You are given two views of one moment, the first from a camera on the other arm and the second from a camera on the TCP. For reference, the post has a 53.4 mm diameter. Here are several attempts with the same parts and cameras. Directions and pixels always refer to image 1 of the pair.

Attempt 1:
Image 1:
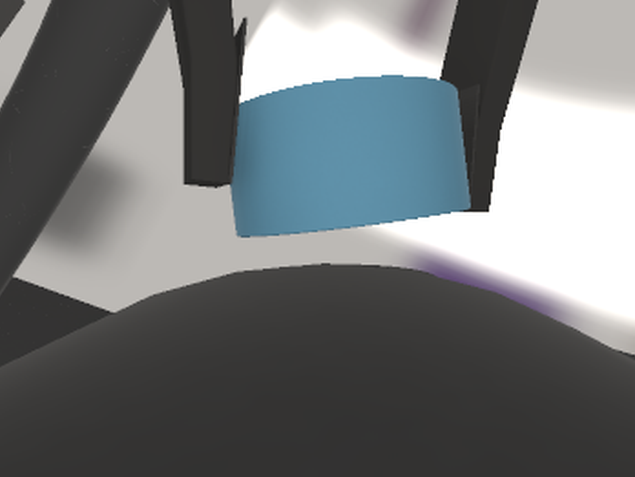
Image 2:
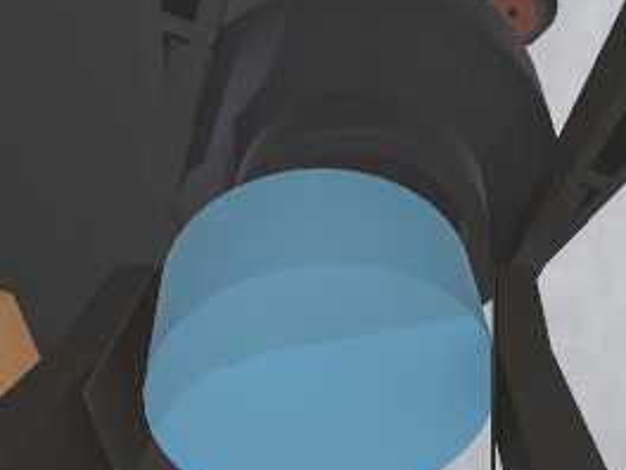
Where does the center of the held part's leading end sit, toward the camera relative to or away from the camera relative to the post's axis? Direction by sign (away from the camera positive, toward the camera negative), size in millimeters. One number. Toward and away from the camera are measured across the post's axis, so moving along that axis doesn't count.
5
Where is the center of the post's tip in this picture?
[331, 277]
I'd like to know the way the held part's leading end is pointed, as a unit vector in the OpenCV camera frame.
[0.12, 0.99, 0.02]

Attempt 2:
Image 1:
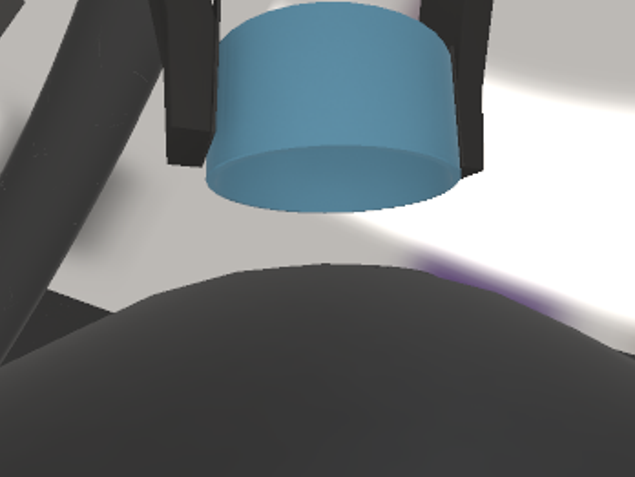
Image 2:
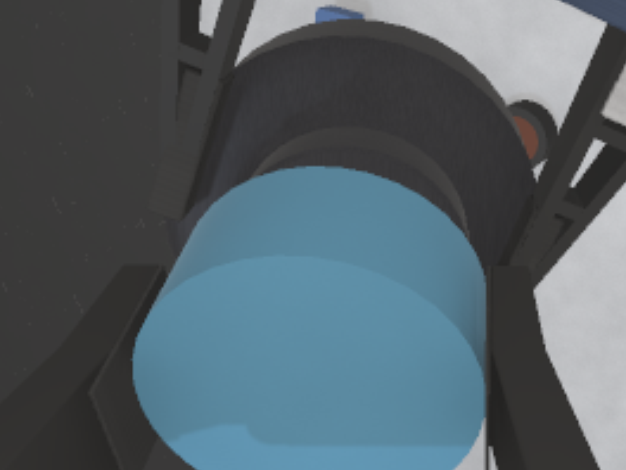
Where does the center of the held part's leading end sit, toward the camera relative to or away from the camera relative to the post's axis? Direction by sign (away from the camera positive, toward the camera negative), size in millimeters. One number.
-3
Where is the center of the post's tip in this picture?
[331, 277]
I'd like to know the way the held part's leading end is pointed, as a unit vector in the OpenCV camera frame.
[0.03, 0.98, -0.20]

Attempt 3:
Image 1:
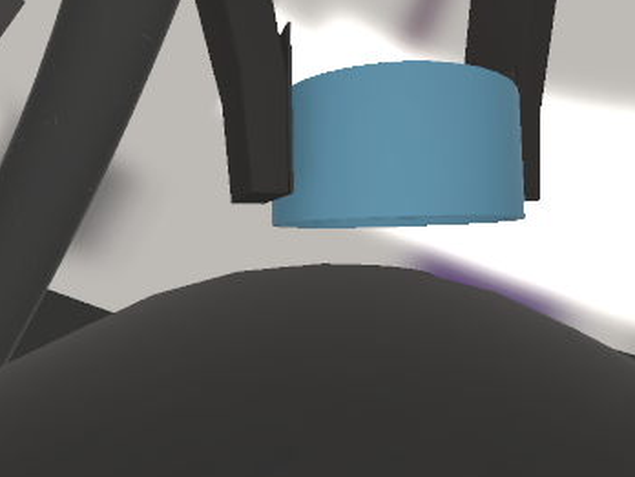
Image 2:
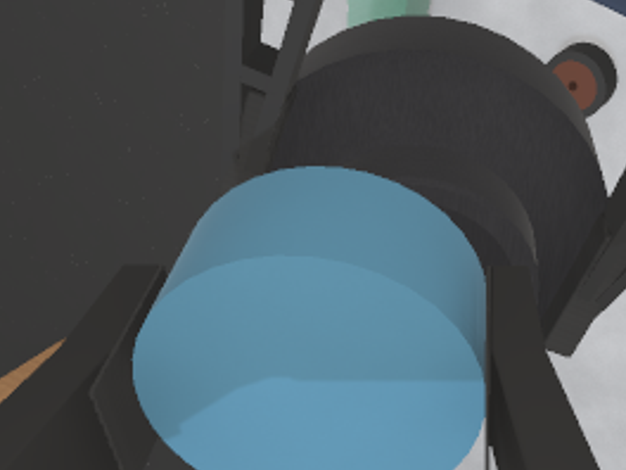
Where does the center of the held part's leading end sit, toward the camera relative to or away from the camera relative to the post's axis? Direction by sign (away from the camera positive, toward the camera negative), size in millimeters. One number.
-1
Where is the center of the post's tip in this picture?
[331, 277]
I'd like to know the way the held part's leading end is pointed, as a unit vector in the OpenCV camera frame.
[0.02, 1.00, -0.07]
